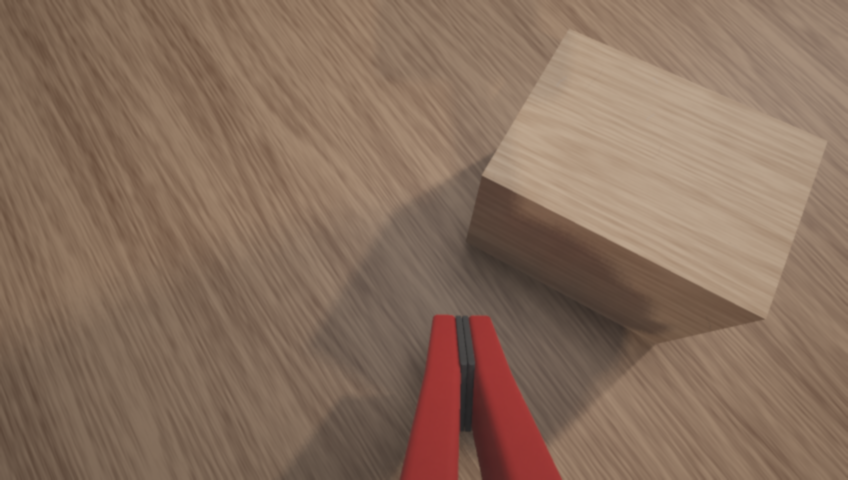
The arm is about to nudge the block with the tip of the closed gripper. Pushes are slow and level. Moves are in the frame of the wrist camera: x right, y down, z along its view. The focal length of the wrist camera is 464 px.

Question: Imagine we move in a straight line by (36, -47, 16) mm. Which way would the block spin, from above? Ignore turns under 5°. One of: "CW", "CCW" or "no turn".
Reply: CW

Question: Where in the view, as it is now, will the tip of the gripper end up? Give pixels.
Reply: (561, 199)

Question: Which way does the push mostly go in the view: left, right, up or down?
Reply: up

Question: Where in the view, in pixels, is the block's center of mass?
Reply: (616, 199)
